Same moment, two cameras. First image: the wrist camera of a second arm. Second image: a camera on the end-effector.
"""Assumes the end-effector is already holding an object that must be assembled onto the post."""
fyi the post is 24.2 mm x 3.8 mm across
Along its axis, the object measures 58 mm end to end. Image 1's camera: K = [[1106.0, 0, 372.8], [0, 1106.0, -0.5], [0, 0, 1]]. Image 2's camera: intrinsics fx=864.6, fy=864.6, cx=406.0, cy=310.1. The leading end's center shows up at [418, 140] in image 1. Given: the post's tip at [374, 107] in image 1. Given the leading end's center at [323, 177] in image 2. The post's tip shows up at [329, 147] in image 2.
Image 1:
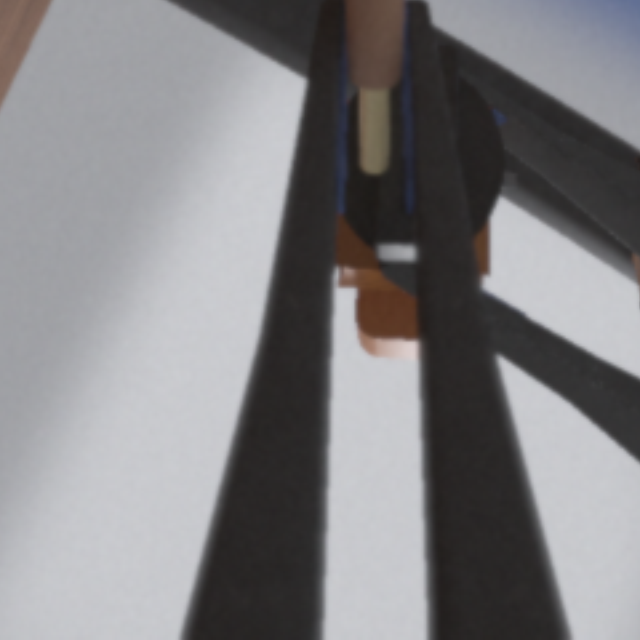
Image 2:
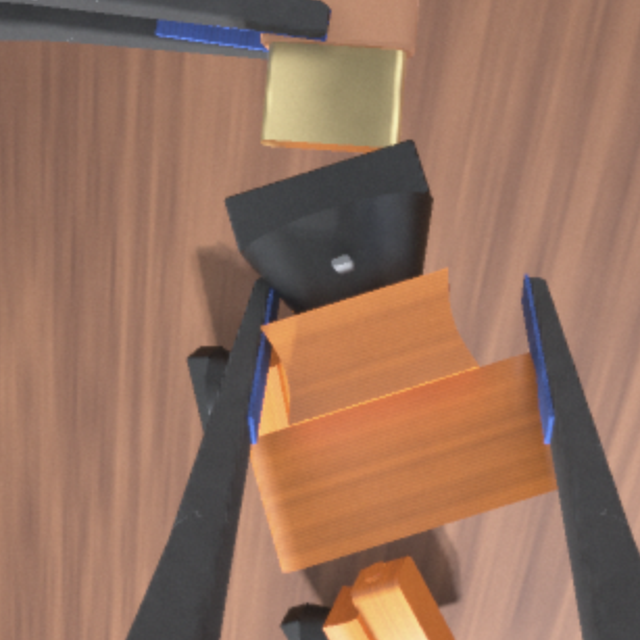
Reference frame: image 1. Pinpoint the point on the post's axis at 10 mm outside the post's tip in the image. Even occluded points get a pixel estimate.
[374, 151]
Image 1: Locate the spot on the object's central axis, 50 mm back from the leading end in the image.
[412, 227]
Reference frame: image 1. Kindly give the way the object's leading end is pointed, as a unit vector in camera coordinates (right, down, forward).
[-0.01, -0.44, -0.90]
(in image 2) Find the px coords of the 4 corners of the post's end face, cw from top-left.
[260, 139], [397, 148], [397, 155], [263, 146]
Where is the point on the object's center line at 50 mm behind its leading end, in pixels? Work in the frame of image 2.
[413, 472]
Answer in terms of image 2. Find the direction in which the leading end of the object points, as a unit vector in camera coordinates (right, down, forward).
[-0.30, -0.95, 0.13]
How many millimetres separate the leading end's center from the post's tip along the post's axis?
7.2 mm
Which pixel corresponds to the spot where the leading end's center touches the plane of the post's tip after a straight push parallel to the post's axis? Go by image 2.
[326, 135]
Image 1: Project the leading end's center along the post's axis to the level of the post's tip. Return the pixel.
[419, 107]
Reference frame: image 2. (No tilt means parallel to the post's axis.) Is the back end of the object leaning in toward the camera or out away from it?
toward
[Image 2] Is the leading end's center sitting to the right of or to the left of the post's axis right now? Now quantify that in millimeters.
Left, 0.8 mm
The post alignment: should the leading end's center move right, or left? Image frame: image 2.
Right
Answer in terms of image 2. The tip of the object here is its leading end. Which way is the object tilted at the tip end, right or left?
Left
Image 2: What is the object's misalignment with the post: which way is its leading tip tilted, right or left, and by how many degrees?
Left, 21 degrees
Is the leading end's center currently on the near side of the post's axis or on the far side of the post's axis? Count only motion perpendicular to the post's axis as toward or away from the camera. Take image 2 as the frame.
Near side
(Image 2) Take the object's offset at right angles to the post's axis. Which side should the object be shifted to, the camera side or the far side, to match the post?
The far side, 6.5 mm.
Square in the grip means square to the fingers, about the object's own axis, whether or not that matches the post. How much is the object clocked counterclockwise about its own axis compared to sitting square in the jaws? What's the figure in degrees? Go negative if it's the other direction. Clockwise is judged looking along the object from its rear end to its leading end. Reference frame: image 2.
4
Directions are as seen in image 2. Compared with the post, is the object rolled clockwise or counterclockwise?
Counterclockwise
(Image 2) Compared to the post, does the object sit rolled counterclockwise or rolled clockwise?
Counterclockwise
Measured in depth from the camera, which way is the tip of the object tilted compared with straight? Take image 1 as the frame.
Toward the camera
